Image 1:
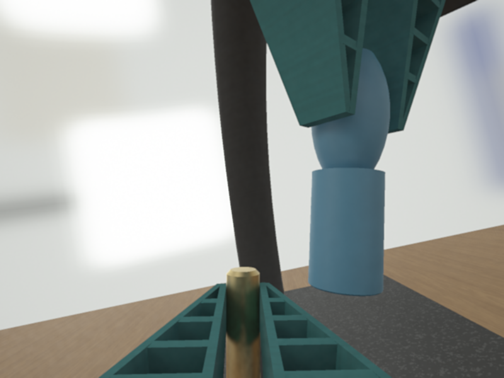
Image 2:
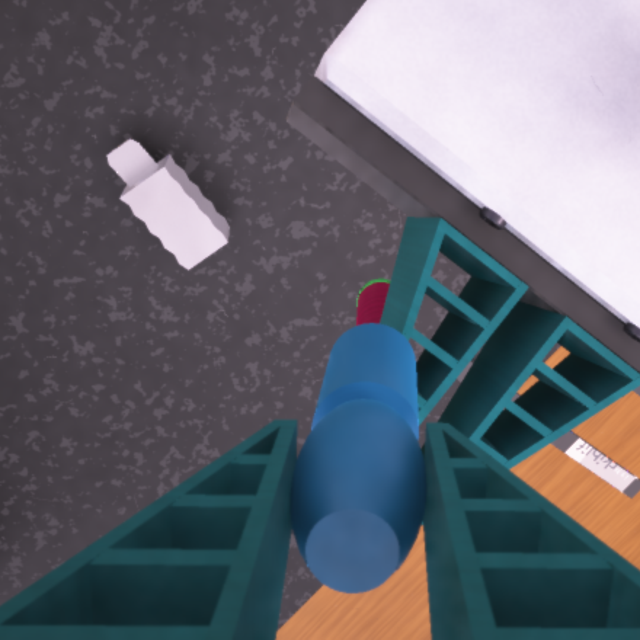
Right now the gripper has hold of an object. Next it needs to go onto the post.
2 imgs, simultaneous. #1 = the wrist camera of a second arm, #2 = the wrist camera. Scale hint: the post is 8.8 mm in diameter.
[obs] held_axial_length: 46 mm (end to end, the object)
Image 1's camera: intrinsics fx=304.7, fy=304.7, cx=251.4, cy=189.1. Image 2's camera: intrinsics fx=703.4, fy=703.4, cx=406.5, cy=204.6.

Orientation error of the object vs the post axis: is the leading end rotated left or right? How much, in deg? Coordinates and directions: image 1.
left, 3 deg

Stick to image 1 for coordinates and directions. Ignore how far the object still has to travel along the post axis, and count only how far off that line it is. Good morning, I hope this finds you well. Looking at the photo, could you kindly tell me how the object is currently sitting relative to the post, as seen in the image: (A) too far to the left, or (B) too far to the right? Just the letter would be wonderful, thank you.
B

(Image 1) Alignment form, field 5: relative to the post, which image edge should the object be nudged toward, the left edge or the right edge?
Left edge

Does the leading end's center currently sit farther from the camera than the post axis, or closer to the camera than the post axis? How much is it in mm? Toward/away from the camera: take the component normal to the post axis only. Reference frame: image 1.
closer, 18.5 mm

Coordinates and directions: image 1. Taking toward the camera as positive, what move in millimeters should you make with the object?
-18.5 mm
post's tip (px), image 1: (242, 269)
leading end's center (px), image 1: (344, 286)
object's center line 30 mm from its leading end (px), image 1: (348, 134)
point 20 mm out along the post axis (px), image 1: (242, 193)
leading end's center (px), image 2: (372, 363)
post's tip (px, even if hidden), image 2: (385, 521)
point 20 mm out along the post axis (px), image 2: (387, 612)
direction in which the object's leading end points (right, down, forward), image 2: [-0.01, -0.17, 0.98]
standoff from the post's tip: 0.5 mm
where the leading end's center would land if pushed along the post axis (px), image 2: (372, 362)
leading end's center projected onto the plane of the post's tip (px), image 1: (344, 289)
